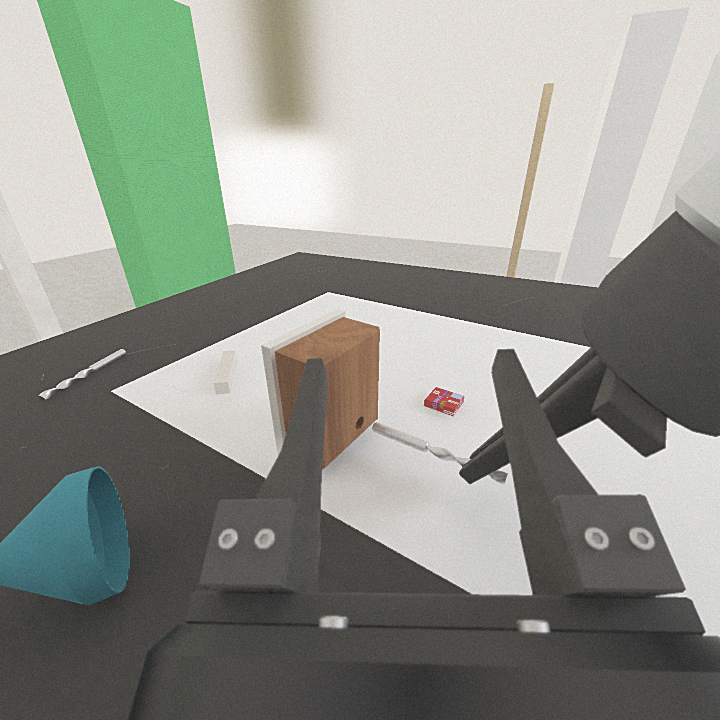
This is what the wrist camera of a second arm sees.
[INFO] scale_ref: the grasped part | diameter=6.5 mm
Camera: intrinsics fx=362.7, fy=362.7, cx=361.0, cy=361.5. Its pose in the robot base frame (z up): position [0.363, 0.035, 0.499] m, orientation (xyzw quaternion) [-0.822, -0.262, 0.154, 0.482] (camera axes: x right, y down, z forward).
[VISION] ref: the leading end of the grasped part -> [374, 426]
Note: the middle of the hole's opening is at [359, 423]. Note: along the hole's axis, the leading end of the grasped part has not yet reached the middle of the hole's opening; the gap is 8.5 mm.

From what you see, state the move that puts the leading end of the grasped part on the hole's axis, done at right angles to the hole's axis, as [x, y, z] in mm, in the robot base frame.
[0.0, -3.5, 0.8]
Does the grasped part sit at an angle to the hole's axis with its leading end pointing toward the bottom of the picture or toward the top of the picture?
down
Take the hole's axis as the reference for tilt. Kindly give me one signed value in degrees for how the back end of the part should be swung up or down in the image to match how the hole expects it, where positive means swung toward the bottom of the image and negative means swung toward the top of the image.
+2°
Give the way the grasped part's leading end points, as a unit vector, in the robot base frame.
[-1.00, -0.05, 0.00]
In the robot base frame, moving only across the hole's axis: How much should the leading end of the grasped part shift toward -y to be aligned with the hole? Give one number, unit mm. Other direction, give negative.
3.5
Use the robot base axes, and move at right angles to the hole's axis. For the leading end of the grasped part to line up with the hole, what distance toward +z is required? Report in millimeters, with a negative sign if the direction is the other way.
0.8
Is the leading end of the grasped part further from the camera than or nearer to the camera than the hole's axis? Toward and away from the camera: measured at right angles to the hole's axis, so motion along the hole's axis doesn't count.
further
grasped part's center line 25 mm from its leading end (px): [410, 440]
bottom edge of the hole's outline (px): [356, 429]
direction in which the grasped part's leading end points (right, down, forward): [-0.84, -0.26, 0.47]
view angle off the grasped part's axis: 67°
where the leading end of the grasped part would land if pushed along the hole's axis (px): [363, 421]
